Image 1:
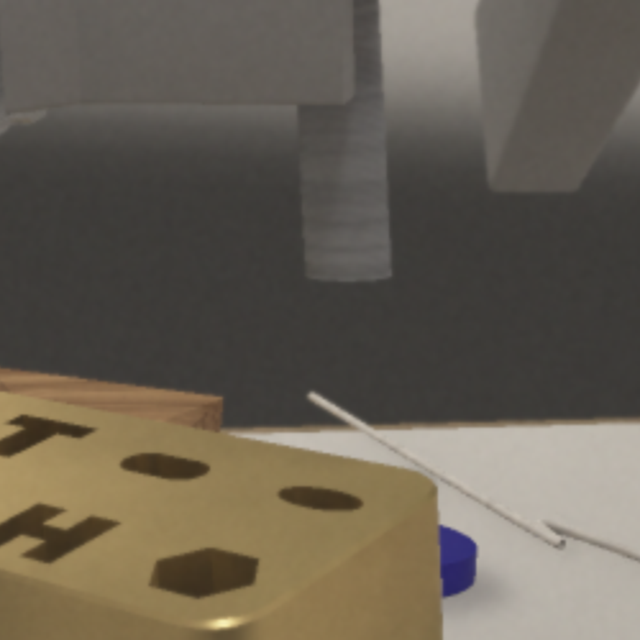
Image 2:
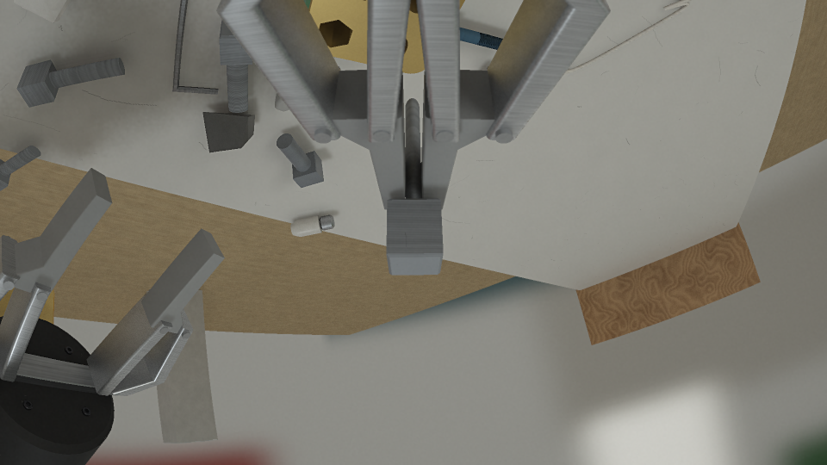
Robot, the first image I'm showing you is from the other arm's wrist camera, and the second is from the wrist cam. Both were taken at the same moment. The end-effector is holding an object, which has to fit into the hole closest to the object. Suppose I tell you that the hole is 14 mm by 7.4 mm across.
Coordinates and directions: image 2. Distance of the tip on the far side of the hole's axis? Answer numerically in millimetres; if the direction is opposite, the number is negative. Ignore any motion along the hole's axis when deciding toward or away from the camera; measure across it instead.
4.5
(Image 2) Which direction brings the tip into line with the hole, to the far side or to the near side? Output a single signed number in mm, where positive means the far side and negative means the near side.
-4.5
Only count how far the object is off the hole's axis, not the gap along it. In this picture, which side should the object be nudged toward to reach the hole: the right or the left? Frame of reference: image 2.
It should be nudged toward the left.
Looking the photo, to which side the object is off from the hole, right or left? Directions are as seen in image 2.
Right
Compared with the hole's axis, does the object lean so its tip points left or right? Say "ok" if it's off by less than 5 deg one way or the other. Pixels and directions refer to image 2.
ok
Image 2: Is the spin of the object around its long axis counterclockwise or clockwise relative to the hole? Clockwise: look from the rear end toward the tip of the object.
counterclockwise
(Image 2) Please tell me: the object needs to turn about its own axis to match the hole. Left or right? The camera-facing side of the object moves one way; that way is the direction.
right
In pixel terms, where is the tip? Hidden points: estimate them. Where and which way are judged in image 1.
(348, 275)
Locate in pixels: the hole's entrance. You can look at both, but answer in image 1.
(319, 498)
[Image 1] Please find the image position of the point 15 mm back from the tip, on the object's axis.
(343, 172)
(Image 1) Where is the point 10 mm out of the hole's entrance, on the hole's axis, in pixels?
(316, 433)
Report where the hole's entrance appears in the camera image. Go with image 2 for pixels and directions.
(398, 48)
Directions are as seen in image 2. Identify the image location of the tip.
(412, 108)
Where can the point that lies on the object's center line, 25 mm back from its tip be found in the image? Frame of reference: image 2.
(413, 159)
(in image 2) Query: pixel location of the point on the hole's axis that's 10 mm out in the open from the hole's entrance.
(397, 63)
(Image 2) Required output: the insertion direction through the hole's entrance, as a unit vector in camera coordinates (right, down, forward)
[-0.01, -0.90, 0.43]
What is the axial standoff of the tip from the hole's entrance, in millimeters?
32.0
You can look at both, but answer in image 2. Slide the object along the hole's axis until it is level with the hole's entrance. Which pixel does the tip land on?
(411, 56)
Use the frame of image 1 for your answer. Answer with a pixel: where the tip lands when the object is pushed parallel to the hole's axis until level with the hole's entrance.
(358, 485)
